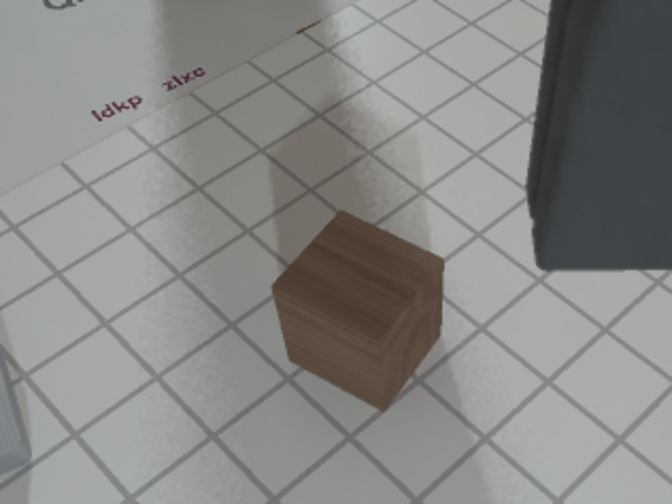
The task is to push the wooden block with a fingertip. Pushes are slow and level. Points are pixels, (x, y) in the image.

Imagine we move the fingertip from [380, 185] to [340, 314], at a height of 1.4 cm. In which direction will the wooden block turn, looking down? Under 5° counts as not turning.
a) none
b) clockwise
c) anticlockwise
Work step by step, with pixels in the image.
In the image, it goes mostly down.
The center of mass is at [362, 312]. Projected to the push's height, it's at [363, 322].
The push's line passes left of the center of mass.
Pushing down, left of the center of mass, turns it counterclockwise.
Answer: c
